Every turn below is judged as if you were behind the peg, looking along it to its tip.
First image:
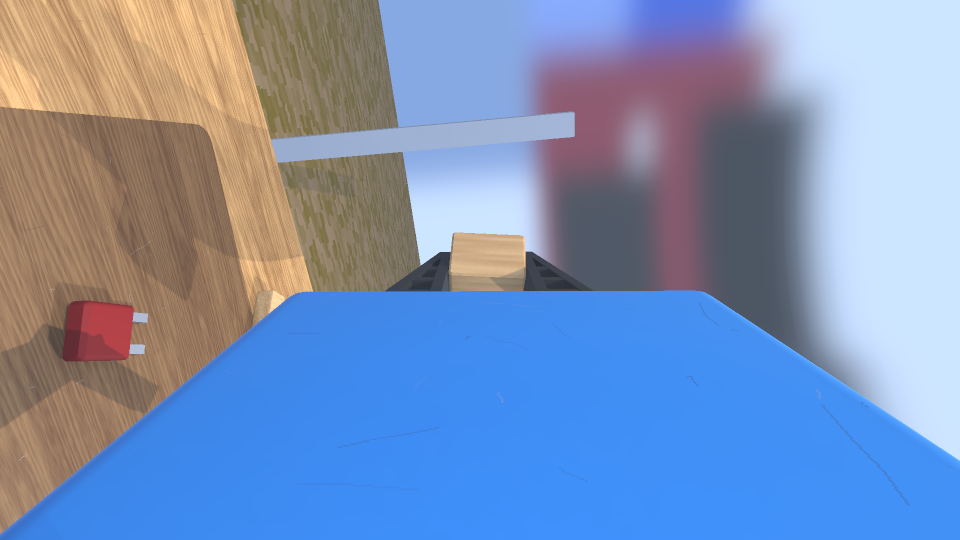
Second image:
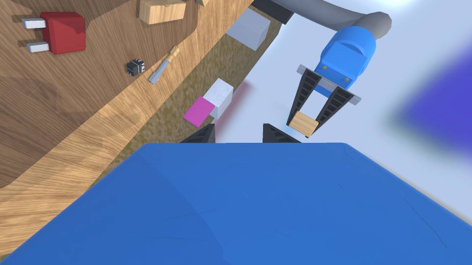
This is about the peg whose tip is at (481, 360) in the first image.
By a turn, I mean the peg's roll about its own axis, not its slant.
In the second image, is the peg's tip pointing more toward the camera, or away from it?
toward
